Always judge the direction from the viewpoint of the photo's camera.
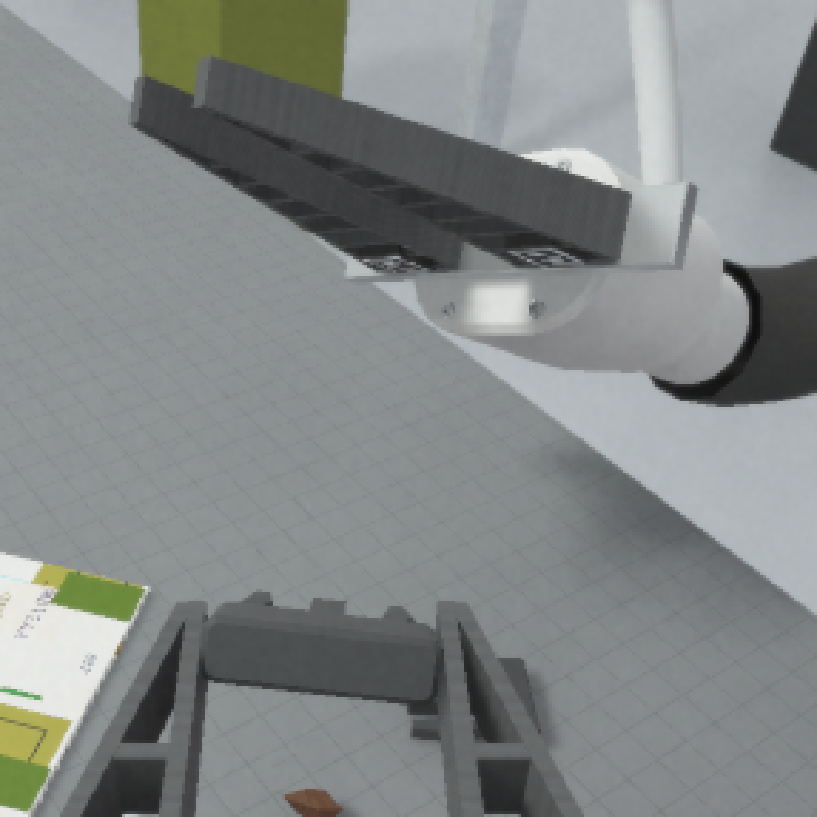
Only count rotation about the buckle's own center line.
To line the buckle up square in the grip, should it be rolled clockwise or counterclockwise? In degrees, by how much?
6° counterclockwise
